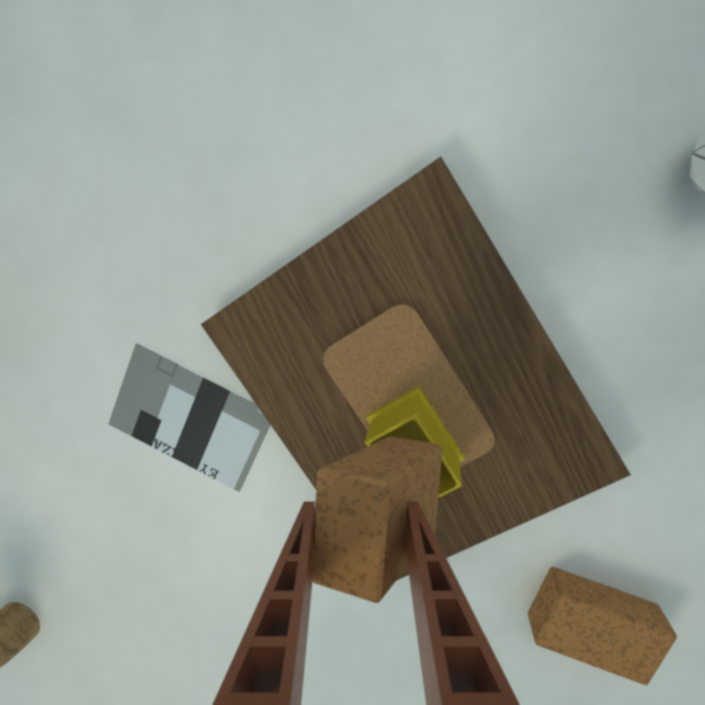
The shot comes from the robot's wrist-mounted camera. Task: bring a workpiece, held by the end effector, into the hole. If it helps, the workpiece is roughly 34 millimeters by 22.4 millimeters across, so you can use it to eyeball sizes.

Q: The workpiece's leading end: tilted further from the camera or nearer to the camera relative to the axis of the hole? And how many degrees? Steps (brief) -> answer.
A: Leading end at (411, 483)
50 mm back along its center line: (359, 525)
If it were straight, that would be at (404, 569)
The difference has a component of 30.3 px nearer to the camera
At about 2.97 px/mm, that's 30.3 / 2.97 = 10.2 mm
Its rear end leans asin(10.2 / 50) = 12° that way, so its leading end points further from the camera
Final answer: Further, 12 degrees
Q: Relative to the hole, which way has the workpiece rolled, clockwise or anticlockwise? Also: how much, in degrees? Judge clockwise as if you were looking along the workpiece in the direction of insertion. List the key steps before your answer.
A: Across its leading end, its midline runs from (387, 478) to (436, 488)
Matched to the hole, that would run from (390, 492) to (433, 472)
So it's rolled about 34° clockwise
Final answer: Clockwise, 34 degrees
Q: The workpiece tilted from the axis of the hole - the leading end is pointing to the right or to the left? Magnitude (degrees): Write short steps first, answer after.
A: Leading end at (411, 483)
50 mm back along its center line: (359, 525)
If it were straight, that would be at (404, 569)
The difference has a component of 49.1 px to the left
At about 3.43 px/mm, that's 49.1 / 3.43 = 14.3 mm
Its rear end leans asin(14.3 / 50) = 17° that way, so its leading end points to the right
Final answer: Right, 17 degrees
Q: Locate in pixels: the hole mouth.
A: (413, 464)
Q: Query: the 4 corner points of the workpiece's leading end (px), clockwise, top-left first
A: (390, 438), (440, 446), (433, 529), (384, 517)
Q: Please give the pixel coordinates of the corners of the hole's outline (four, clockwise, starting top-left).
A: (368, 443), (414, 418), (458, 485), (411, 508)
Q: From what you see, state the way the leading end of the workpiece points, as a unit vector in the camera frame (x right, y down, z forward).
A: [0.42, -0.01, 0.91]
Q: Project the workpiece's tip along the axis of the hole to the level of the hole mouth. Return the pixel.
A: (413, 464)
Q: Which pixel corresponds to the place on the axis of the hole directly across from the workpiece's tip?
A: (411, 482)
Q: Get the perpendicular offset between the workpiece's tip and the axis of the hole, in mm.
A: 0.0 mm
